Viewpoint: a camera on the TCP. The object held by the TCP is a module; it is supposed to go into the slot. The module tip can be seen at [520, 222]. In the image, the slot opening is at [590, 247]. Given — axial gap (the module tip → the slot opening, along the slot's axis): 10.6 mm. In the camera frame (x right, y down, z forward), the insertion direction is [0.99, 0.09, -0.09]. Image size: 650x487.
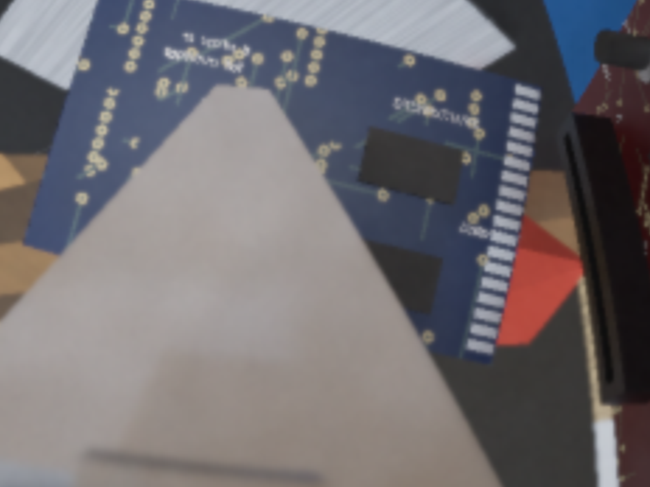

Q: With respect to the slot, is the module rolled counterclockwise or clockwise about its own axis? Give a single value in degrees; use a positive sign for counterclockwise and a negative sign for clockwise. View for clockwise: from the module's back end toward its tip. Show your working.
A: Across its tip, its midline runs from [489, 364] to [540, 89]
Matched to the slot, that would run from [515, 356] to [519, 115]
So it's rolled about 24° clockwise
Answer: -24
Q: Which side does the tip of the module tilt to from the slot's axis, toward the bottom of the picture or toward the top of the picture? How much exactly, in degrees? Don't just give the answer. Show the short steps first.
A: Tip at [520, 222]
50 mm back along its center line: [148, 129]
If it were straight, that would be at [135, 187]
The difference has a component of 60.0 px toward the top of the picture
At about 7.88 px/mm, that's 60.0 / 7.88 = 7.6 mm
Its back end leans asin(7.6 / 50) = 9° that way, so its tip points toward the bottom of the picture
Answer: 9° down
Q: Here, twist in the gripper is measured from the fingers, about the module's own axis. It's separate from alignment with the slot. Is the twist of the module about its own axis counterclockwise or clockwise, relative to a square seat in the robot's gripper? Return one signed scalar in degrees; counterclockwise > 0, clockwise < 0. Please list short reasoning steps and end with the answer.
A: Across its tip, its midline runs from [489, 364] to [540, 89]
Square in the fingers, that would run from [514, 356] to [519, 114]
So it's rolled about 24° clockwise
Answer: -24
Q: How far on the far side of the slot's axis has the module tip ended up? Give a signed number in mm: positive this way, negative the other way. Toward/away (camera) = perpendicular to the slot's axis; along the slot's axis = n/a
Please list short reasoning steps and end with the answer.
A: Tip at [520, 222], slot at [590, 247]
Gap along the axis ≈ 10.6 mm
Pushed straight in, it lands at [589, 228]
Its miss has a component of 2.9 px to the far side
Scale that way ≈ 3.48 px/mm
Offset = 2.9 / 3.48 = 0.8 mm
Answer: 0.8
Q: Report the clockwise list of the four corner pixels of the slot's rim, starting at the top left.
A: [568, 130], [614, 380], [606, 385], [563, 138]
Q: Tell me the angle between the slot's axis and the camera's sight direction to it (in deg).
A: 61
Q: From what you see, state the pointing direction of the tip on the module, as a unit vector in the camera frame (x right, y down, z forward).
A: [0.96, 0.24, -0.14]
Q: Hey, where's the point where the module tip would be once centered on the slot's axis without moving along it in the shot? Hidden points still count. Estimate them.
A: [521, 242]
